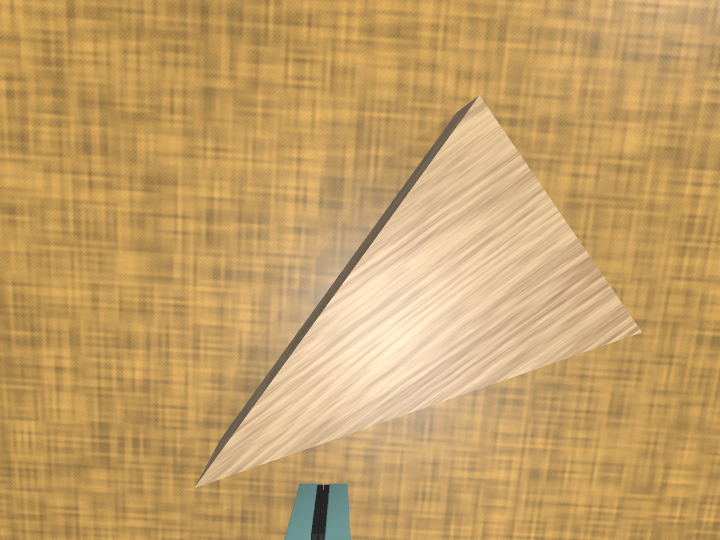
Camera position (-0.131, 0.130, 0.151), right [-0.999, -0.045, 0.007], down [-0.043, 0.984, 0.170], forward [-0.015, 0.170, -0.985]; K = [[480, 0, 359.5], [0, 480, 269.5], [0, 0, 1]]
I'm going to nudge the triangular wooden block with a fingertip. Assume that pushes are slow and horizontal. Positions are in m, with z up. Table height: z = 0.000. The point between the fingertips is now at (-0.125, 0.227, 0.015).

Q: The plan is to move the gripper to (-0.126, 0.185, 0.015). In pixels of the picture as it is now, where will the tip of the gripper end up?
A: (331, 372)

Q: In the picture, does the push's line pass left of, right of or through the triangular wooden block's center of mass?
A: Left of it

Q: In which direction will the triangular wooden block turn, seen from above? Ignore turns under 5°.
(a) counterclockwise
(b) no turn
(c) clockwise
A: c
